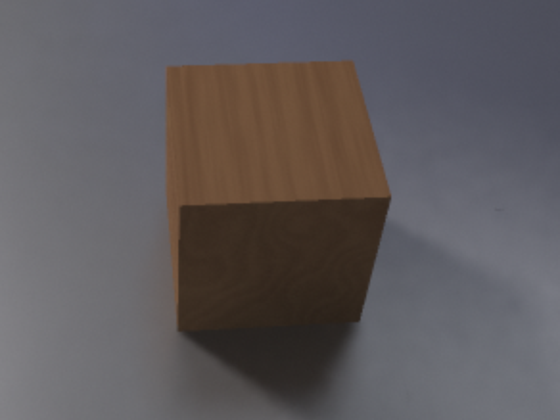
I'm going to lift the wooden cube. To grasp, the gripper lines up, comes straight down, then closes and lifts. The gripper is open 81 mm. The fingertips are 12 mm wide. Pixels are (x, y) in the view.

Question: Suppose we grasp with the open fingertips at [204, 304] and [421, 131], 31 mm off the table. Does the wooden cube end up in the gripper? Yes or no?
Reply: No
